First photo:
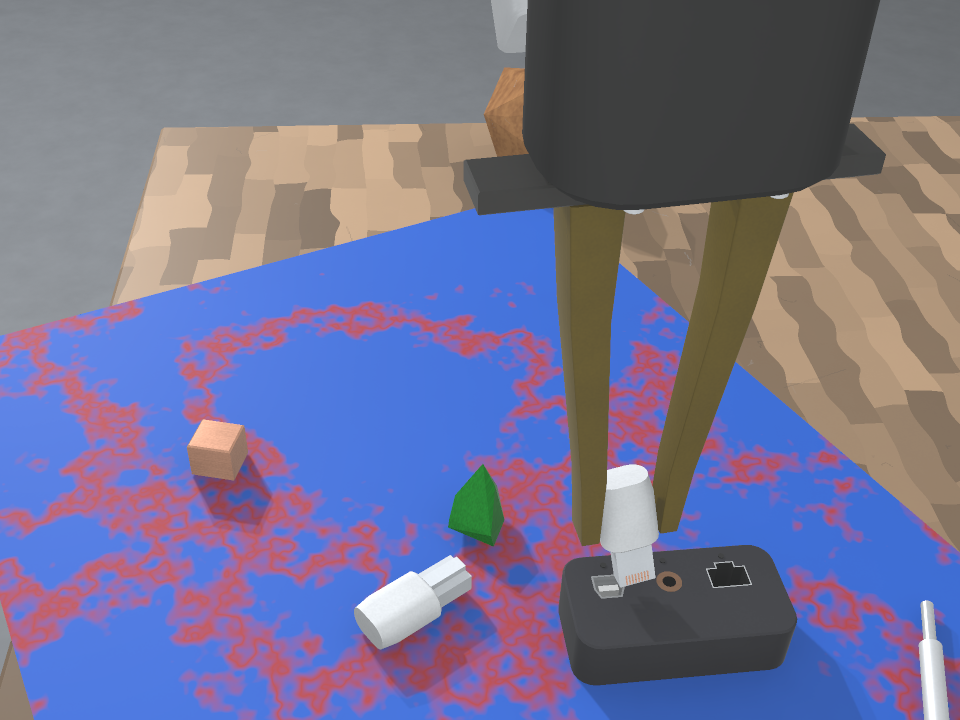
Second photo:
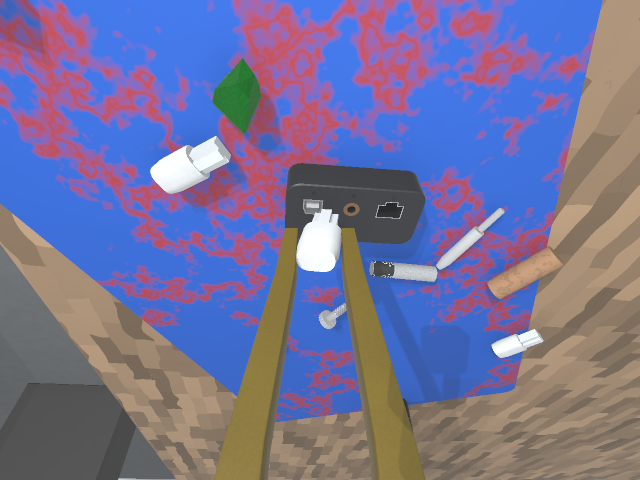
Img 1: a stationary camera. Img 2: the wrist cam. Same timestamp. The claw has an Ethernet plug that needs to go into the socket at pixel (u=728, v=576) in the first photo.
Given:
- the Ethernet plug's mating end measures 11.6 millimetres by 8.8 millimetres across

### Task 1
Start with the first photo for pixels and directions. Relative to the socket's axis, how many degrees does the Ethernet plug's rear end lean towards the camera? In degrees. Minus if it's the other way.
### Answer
-8
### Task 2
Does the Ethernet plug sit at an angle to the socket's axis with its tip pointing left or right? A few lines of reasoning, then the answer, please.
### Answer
Tip at [634, 577]
30 mm back along its center line: [624, 499]
If it were straight, that would be at [646, 511]
The difference has a component of 25.2 px left
At about 3.37 px/mm, that's 25.2 / 3.37 = 7.5 mm
Its rear end leans asin(7.5 / 30) = 14° that way, so its tip points right
Final answer: right
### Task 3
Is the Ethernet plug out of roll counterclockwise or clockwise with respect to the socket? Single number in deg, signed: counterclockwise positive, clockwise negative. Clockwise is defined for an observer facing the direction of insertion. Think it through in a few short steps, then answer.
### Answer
Across its tip, its midline runs from [617, 582] to [652, 572]
Matched to the socket, that would run from [616, 580] to [652, 573]
So it's rolled about 5° counterclockwise
Final answer: +5
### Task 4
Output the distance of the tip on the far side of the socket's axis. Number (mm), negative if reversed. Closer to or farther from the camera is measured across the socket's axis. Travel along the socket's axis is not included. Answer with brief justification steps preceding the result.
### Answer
The first photo: tip at [634, 577], socket at [728, 576]
The second photo: tip at [326, 219], socket at [389, 211]
Let g be the gap along the axis, d the offset away from the first photo's camera, and s the offset to the right in the first photo
s ≈ -28.6 mm
In the first photo it looks -8.7 mm out along the axis: 0.67 g + 0.74 d + 0.04 s = -8.7
In the second photo it looks -4.6 mm out along the axis: 0.65 g - 0.5 d + 0.58 s = -4.6
Solving: g = 6.2 mm, d = -15.9 mm
Final answer: -15.9
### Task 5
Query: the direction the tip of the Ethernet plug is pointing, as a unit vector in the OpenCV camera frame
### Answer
[0.17, 0.88, 0.45]
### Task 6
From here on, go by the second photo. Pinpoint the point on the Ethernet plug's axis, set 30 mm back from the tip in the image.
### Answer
[318, 250]
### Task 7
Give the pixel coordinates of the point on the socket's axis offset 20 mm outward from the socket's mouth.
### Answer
[396, 238]
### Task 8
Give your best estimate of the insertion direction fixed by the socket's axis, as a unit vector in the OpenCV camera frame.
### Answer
[-0.02, -0.71, 0.71]
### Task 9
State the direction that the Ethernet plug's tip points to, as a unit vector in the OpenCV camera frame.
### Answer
[0.13, -0.51, 0.85]
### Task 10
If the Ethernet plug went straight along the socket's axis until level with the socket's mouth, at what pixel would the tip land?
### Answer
[326, 211]
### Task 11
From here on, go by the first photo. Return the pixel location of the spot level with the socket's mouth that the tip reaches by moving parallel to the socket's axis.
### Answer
[632, 590]
